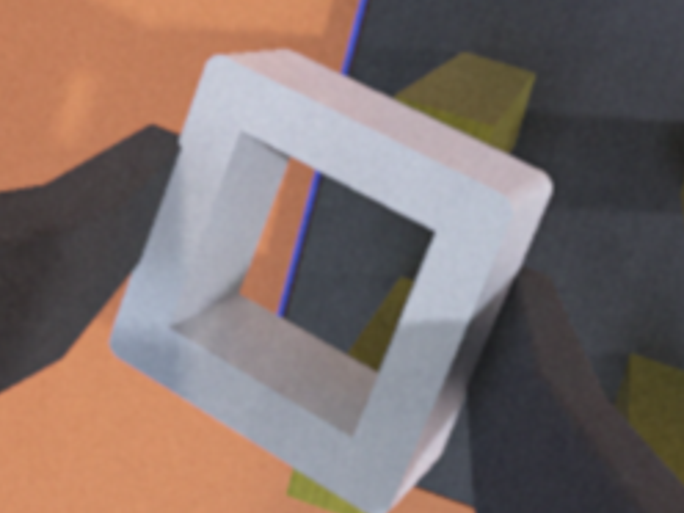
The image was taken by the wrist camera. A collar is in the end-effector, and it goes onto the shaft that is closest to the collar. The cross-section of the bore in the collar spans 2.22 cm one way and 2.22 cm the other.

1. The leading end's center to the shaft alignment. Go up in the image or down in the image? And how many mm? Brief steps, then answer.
Leading end at (356, 251), shaft at (429, 160)
Gap along the axis ≈ 5.3 mm
Pushed straight on, it lands at (367, 238)
Its miss has a component of 80.9 px down in the image
Scale that way ≈ 8.8 px/mm
Offset = 80.9 / 8.8 = 9.2 mm
=> up, 9.2 mm
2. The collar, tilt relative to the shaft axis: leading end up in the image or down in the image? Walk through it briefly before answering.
Leading end at (356, 251)
10 mm back along its center line: (314, 272)
If it were straight, that would be at (331, 278)
The difference has a component of 4.6 px up in the image
At about 9.81 px/mm, that's 4.6 / 9.81 = 0.5 mm
Its rear end leans asin(0.5 / 10) = 3° that way, so its leading end points down in the image
=> down
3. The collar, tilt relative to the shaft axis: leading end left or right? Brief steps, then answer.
Leading end at (356, 251)
10 mm back along its center line: (314, 272)
If it were straight, that would be at (331, 278)
The difference has a component of 17.5 px left
At about 9.72 px/mm, that's 17.5 / 9.72 = 1.8 mm
Its rear end leans asin(1.8 / 10) = 10° that way, so its leading end points right
=> right
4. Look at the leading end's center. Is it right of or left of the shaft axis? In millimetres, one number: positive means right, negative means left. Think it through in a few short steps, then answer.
Leading end at (356, 251), shaft at (429, 160)
Gap along the axis ≈ 5.3 mm
Pushed straight on, it lands at (367, 238)
Its miss has a component of 62.6 px left
Scale that way ≈ 8.77 px/mm
Offset = 62.6 / 8.77 = 7.1 mm
=> -7.1
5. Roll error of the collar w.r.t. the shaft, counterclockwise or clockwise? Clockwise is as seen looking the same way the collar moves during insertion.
clockwise
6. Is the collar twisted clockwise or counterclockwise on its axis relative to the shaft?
clockwise
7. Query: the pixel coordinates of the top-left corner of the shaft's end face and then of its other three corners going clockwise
(394, 96), (493, 126), (465, 225), (367, 193)
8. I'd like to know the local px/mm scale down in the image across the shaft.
8.9
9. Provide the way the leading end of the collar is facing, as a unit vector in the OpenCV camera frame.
[0.36, -0.04, 0.93]
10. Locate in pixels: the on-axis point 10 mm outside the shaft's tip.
(412, 179)
